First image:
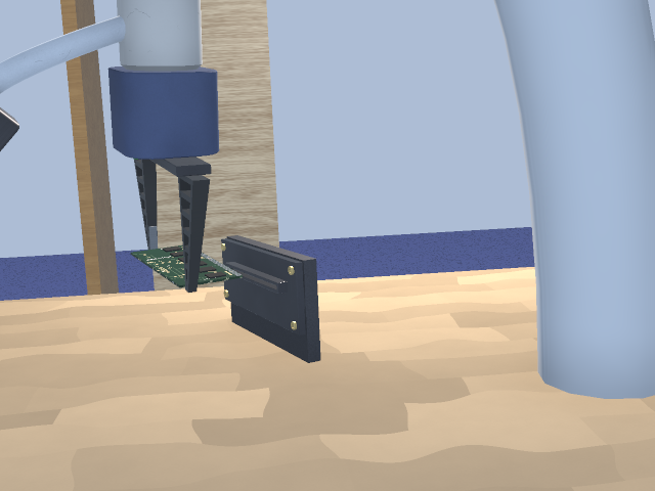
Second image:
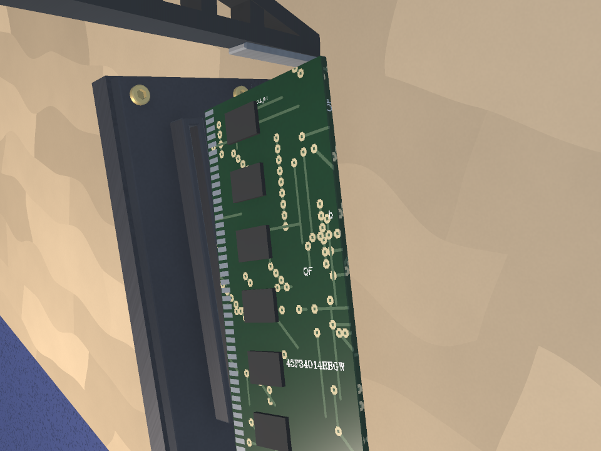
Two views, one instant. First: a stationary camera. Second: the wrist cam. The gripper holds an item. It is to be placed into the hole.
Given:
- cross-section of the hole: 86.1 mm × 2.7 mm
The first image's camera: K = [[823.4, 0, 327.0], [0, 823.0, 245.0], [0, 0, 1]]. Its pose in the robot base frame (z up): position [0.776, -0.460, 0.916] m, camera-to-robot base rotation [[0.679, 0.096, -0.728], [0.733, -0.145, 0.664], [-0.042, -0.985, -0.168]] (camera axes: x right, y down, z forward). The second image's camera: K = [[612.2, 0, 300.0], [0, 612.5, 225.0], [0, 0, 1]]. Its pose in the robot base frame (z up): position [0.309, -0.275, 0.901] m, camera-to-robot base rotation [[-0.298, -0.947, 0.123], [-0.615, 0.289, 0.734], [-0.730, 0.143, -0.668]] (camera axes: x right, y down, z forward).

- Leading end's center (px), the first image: (213, 259)
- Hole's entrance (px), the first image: (249, 277)
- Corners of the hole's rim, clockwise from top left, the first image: (226, 266), (275, 285), (275, 289), (226, 269)
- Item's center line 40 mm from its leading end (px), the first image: (157, 268)
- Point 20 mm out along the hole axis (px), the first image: (222, 281)
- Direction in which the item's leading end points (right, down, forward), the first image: [0.84, -0.13, 0.53]
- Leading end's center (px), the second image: (222, 280)
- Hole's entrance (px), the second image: (216, 270)
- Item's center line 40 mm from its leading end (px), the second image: (336, 269)
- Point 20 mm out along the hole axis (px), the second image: (258, 270)
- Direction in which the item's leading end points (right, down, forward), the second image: [-0.66, 0.12, 0.74]
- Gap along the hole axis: 25.5 mm
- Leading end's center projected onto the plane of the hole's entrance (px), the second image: (170, 279)
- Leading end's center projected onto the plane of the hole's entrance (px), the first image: (248, 255)
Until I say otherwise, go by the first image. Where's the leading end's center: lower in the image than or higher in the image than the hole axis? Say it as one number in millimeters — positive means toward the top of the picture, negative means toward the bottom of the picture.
15.2
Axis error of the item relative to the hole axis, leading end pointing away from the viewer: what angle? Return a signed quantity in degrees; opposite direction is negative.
4
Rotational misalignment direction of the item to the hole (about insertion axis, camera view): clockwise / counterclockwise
clockwise
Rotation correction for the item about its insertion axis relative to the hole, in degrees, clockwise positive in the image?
-7
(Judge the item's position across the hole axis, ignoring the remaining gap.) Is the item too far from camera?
No
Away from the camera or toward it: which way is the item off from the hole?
toward
